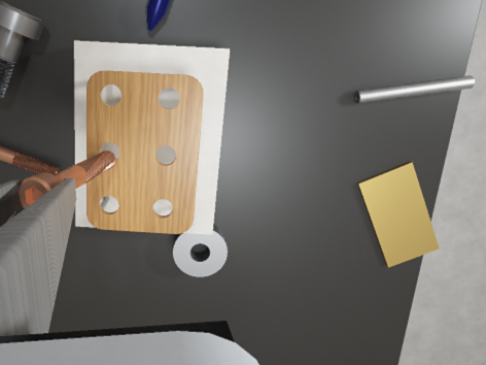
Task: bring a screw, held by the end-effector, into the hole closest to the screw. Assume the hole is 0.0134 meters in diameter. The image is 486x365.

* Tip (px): (108, 159)
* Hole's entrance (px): (109, 152)
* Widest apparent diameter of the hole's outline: 21 px
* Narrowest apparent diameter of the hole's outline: 20 px
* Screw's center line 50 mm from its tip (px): (64, 182)
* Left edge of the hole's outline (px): (99, 152)
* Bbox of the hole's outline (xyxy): [99, 142, 119, 162]
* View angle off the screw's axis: 29 deg
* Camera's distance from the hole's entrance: 22.5 cm
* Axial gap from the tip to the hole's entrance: 5.0 mm
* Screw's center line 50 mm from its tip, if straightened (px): (89, 182)
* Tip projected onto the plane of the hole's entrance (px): (109, 157)
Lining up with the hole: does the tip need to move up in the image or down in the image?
Up
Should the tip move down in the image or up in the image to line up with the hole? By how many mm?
Up, 3.3 mm
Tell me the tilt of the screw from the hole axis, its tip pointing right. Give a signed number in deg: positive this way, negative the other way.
+15
